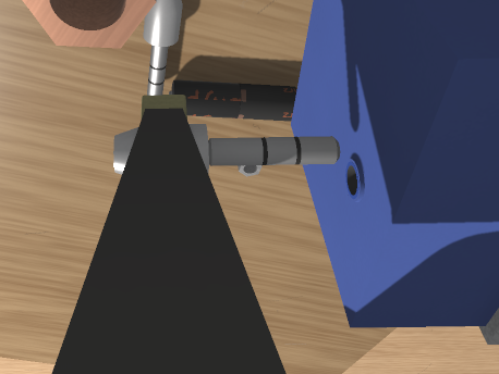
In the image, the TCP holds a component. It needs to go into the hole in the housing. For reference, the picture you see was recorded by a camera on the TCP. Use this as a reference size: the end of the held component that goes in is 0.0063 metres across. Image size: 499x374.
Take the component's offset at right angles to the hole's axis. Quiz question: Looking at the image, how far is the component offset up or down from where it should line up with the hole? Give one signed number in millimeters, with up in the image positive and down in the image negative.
+7 mm
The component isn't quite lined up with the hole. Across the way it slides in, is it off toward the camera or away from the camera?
toward
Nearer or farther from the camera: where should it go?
farther
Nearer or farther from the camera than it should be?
nearer
